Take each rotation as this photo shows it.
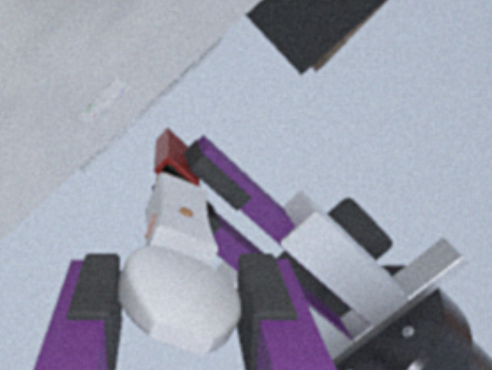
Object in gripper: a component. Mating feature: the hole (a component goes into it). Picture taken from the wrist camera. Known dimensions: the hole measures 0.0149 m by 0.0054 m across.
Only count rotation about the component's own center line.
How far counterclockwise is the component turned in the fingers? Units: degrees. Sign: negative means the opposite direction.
-22
